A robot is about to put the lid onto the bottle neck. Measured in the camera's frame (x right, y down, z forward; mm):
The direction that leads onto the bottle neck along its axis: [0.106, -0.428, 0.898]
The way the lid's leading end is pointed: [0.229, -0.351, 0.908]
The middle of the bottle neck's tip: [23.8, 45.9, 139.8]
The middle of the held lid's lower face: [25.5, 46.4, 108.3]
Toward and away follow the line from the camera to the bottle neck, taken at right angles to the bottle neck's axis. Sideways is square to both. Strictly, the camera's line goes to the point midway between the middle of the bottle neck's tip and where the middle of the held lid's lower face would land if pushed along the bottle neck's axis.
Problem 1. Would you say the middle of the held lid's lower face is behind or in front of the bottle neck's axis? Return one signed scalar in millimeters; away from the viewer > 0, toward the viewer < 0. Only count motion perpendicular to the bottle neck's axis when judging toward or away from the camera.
-12

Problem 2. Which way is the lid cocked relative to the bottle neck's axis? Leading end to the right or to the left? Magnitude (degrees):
right, 6°

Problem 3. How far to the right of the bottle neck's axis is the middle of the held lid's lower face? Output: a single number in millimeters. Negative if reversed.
7

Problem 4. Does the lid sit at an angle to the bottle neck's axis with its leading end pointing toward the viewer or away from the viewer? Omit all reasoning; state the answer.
away
